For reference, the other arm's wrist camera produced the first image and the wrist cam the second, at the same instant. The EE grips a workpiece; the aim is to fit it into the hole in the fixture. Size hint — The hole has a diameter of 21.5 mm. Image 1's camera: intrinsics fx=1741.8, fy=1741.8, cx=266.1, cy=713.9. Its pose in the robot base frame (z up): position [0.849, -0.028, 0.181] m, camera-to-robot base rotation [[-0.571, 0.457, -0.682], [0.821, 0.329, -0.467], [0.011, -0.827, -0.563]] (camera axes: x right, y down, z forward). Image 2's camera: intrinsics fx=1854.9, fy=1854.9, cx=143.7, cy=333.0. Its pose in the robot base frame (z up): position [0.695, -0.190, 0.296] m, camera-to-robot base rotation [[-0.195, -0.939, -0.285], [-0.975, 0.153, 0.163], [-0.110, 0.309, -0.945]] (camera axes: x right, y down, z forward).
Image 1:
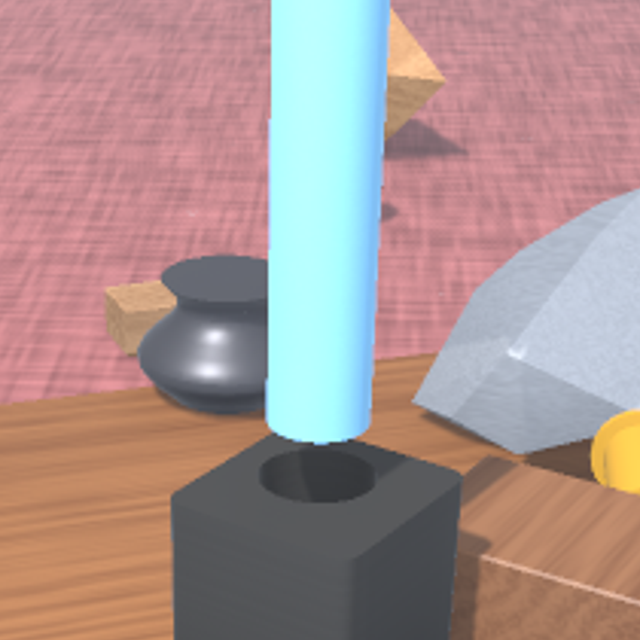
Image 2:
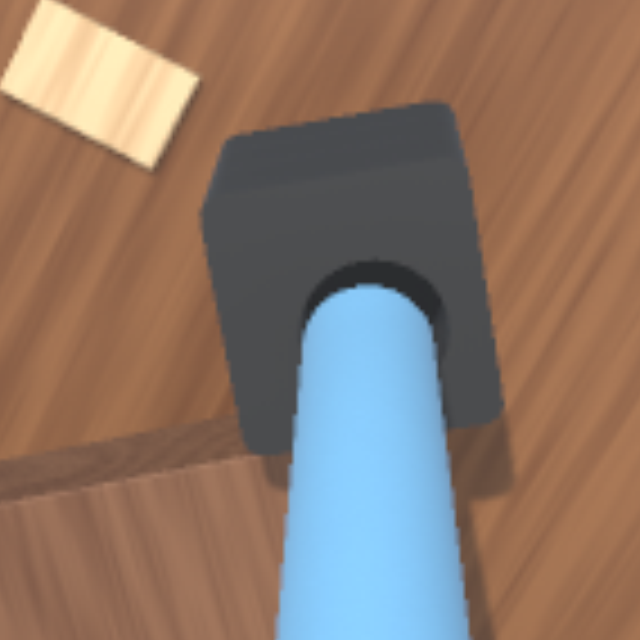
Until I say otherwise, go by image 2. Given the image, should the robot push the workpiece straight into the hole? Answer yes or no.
No. Shift the workpiece 1.3 mm to the far side. Then guide it straight in.

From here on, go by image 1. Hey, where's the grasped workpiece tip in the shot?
x=318, y=420

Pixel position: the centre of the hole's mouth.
x=317, y=475

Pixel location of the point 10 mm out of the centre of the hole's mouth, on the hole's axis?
x=319, y=423

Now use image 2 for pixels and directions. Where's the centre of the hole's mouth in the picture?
x=374, y=332

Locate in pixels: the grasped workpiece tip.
x=367, y=348

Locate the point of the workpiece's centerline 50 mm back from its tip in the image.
x=370, y=490

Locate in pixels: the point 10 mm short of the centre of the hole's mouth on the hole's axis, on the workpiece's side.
x=374, y=354

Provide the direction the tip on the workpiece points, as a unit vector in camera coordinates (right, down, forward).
[0.11, -0.31, 0.94]

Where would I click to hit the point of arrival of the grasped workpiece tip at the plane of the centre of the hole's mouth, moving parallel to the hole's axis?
x=367, y=323

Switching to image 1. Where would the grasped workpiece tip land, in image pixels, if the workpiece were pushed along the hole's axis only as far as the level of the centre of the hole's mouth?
x=316, y=479
